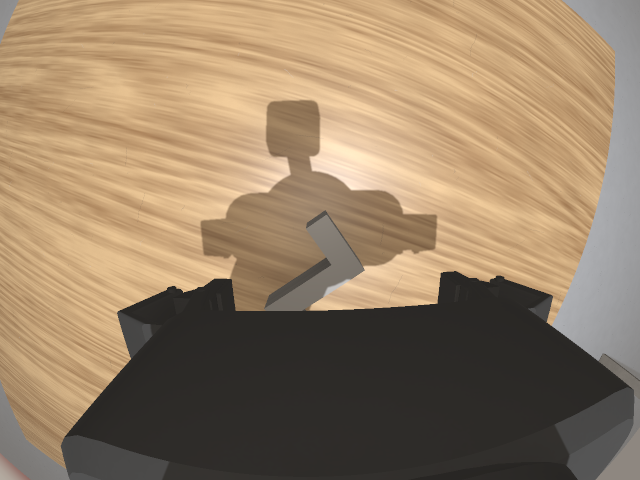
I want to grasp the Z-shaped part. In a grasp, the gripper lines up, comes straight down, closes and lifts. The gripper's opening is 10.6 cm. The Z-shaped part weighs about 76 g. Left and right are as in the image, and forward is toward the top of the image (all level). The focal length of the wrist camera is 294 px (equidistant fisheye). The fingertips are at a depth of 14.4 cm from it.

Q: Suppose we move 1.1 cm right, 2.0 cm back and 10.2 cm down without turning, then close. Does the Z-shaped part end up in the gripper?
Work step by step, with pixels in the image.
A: Open fingertips: [279, 272] and [402, 269]
Their height above the table: 0.9 cm
Way in: clear.
The fingers overlap it by 2.0 cm from their tips.
Width at the pads: 4.8 cm
Once gripped, the pads press on it about 20° from head-on.
Weight: about 76 g
Center of mass: [313, 284], 1.5 cm horizontally from the middle of where it's gripped
The pads can hold that.
Answer: Yes

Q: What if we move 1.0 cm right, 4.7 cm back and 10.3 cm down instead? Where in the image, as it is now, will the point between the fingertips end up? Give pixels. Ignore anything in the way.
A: [340, 300]

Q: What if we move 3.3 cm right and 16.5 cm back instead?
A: [373, 476]

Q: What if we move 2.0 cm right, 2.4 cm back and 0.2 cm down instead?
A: [374, 337]

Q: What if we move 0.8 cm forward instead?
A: [339, 283]
